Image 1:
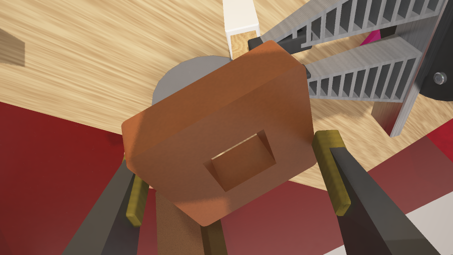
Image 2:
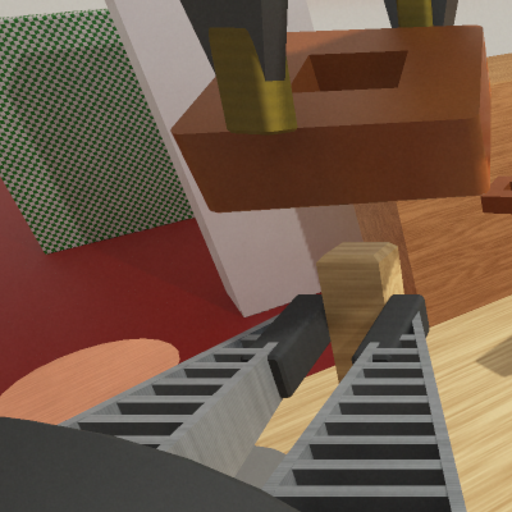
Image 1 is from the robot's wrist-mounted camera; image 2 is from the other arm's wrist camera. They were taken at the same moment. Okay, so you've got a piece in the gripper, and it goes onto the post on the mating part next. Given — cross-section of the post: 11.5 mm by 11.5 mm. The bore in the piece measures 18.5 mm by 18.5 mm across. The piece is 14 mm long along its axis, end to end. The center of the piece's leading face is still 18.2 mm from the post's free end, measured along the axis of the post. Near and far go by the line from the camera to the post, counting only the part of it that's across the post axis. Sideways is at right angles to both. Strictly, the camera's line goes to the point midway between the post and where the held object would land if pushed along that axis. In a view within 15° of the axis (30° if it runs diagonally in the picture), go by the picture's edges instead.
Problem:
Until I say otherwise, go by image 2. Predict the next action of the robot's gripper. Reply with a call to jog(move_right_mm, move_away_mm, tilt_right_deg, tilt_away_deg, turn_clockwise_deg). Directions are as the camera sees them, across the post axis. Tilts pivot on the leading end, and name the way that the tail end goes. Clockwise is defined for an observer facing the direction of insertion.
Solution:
jog(-5.2, -9.8, 7, 18, 8)

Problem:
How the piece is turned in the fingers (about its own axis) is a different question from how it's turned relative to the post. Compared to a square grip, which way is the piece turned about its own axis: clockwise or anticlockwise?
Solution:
Anticlockwise

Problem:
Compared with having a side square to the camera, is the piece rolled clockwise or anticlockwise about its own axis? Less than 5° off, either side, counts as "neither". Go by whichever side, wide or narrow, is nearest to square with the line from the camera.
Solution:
Clockwise
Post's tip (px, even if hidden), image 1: [253, 92]
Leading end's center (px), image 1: [225, 132]
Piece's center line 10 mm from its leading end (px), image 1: [237, 154]
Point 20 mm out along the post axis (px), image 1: [260, 133]
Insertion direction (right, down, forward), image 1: [-0.04, -0.74, 0.67]
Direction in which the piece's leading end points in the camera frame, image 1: [-0.37, -0.64, 0.68]
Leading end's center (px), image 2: [370, 142]
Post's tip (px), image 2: [357, 248]
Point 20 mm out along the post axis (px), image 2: [340, 139]
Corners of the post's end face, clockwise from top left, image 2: [323, 255], [342, 242], [389, 242], [373, 255]
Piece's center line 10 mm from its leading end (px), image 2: [356, 91]
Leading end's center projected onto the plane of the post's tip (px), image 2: [383, 234]
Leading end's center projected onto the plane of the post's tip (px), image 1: [223, 95]

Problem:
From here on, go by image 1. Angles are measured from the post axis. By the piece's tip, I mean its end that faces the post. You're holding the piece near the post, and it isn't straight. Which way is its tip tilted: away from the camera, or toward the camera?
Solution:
away
